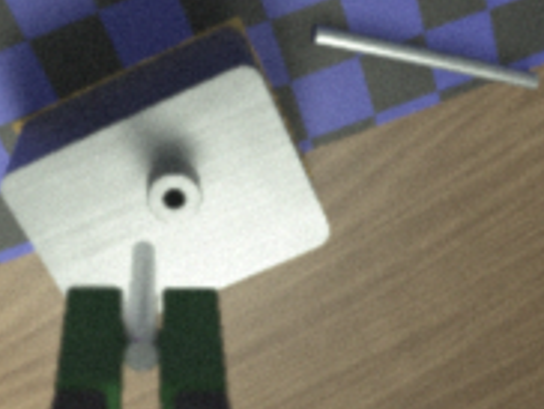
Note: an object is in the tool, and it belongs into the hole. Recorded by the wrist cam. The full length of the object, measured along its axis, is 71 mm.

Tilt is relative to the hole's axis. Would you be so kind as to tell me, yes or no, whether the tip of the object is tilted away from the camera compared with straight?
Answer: Yes
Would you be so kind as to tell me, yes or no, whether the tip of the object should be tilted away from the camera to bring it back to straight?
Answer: No
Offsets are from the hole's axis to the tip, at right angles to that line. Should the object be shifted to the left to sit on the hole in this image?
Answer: No
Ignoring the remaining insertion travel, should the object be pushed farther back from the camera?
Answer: No.
